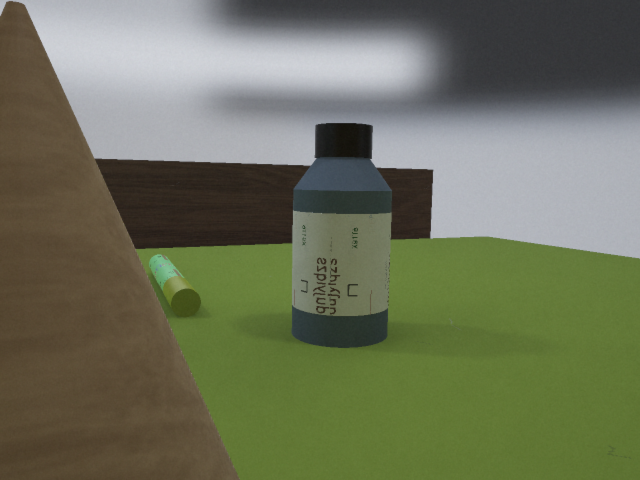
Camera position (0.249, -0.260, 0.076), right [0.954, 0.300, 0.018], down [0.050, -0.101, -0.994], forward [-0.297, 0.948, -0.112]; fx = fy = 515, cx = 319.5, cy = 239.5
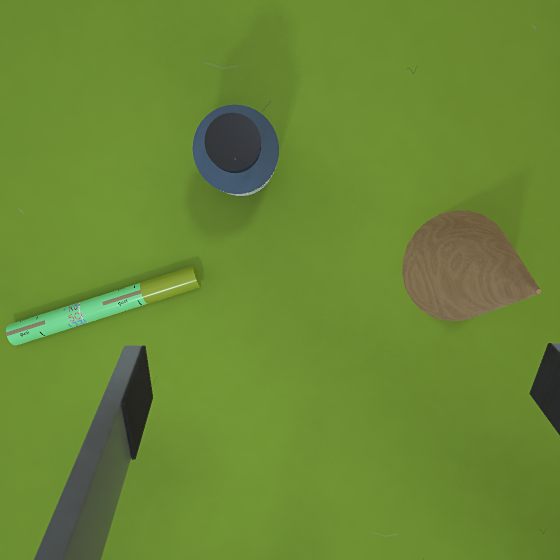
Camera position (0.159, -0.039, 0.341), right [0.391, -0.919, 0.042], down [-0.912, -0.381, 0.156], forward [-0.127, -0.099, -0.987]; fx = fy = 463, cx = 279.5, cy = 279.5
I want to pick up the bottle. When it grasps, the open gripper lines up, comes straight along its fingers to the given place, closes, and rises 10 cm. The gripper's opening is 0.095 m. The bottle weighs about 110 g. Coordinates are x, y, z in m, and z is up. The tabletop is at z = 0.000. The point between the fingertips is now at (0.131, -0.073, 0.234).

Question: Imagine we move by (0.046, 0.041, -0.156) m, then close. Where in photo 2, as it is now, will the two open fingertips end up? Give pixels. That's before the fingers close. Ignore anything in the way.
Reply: (175, 170) and (346, 171)

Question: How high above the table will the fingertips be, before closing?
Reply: 0.078 m

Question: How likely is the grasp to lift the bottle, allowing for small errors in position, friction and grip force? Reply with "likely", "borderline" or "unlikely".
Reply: borderline

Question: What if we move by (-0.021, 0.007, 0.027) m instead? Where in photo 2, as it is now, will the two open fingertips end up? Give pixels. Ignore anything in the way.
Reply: (35, 512) and (537, 502)
